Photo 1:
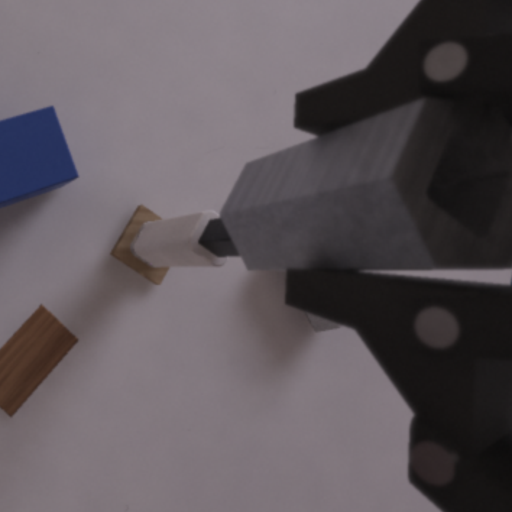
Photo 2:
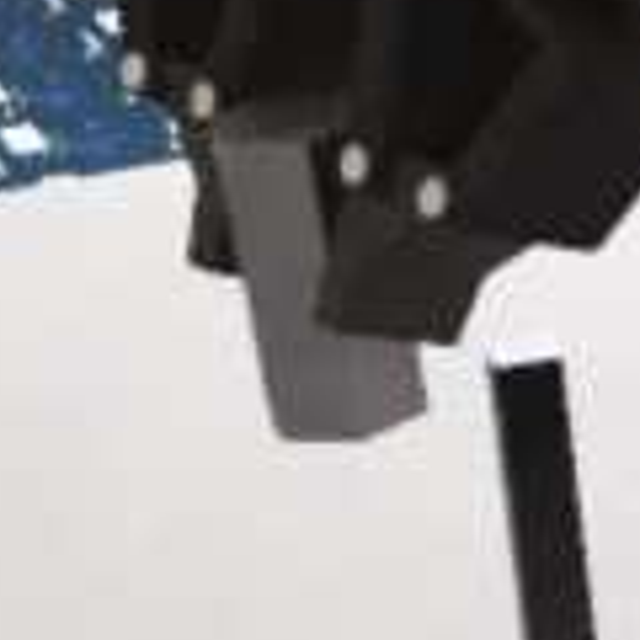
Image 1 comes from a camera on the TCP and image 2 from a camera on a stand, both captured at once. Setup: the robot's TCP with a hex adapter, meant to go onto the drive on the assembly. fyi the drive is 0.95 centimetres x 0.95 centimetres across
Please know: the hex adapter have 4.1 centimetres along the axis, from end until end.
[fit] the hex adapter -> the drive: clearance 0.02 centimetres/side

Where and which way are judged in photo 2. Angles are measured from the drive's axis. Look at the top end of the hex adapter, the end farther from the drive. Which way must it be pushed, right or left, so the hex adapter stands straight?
Right
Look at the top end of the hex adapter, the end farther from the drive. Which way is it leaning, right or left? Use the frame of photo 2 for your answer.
Left
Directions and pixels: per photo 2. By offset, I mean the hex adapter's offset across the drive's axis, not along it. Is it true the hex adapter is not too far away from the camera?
Yes
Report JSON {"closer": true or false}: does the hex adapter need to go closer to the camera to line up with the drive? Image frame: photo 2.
{"closer": false}
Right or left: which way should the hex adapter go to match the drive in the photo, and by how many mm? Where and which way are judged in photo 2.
Right, 24 mm
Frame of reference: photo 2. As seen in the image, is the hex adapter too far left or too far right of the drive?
Too far left
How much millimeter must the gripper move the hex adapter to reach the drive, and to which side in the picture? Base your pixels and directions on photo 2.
24 mm to the right
